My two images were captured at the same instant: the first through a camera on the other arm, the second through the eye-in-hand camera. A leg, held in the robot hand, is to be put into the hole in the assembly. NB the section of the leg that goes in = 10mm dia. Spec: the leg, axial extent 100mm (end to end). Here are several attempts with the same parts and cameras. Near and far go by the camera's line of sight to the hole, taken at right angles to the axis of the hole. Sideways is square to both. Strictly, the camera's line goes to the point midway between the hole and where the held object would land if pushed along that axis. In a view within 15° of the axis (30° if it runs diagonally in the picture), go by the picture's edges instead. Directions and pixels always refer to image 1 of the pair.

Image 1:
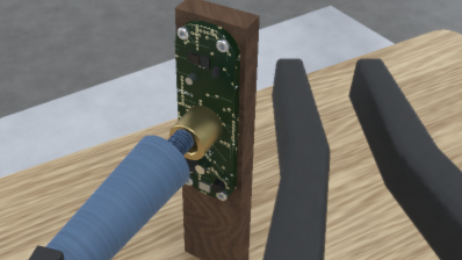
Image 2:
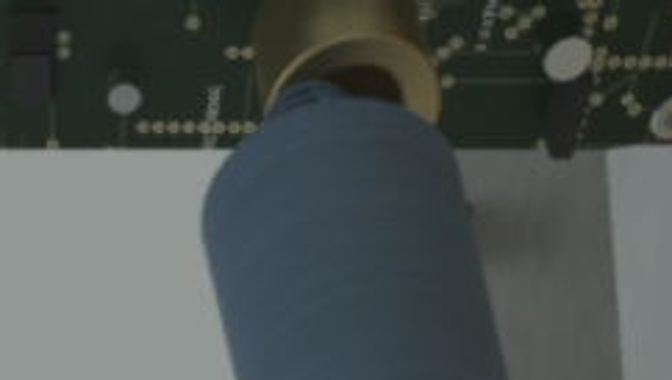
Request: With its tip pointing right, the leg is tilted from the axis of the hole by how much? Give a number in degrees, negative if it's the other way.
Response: 0.2
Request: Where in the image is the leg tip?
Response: (184, 137)
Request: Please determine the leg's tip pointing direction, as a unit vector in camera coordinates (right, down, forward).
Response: [0.58, -0.48, 0.66]

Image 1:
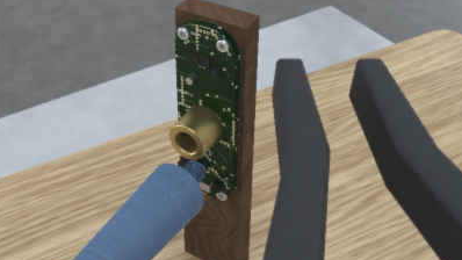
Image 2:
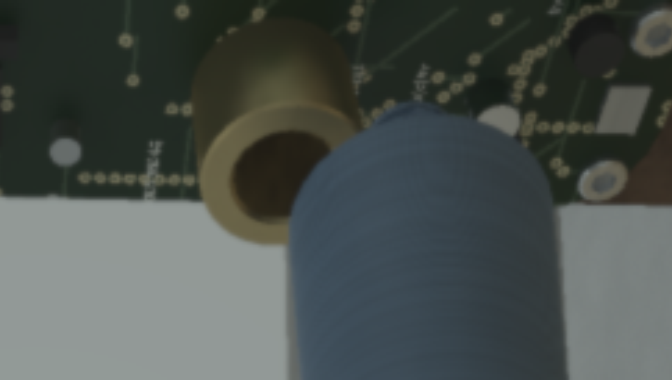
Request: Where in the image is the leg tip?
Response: (196, 169)
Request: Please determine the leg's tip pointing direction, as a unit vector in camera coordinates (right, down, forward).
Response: [0.56, -0.37, 0.74]

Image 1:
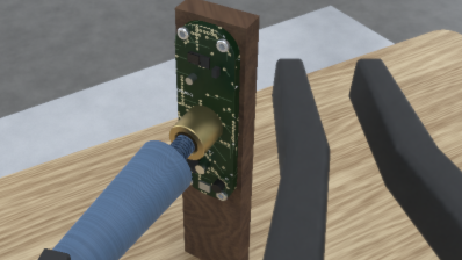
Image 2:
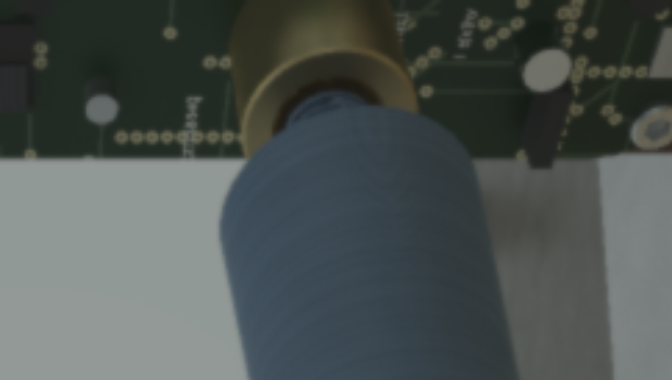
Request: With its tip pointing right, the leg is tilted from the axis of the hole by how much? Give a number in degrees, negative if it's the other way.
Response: 0.0
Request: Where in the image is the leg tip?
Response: (185, 143)
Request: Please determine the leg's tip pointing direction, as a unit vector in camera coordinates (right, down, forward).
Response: [0.56, -0.46, 0.69]

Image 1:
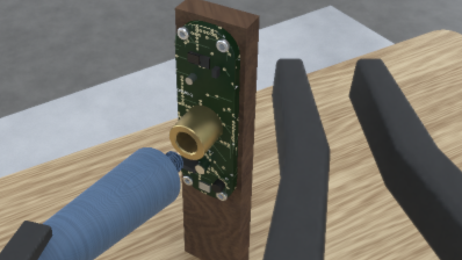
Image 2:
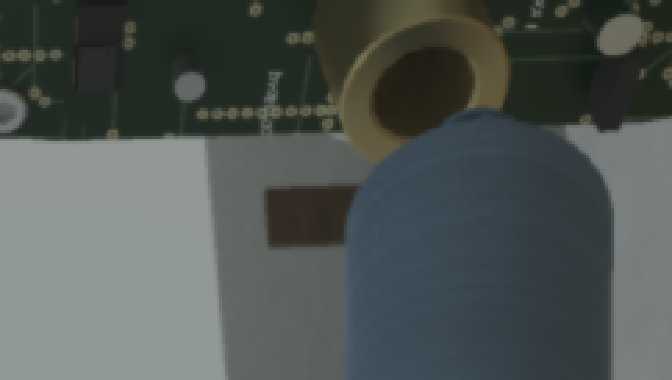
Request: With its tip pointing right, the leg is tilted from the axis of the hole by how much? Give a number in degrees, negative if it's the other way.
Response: 7.2
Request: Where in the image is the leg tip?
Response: (174, 161)
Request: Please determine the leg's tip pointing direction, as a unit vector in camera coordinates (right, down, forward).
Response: [0.55, -0.23, 0.80]
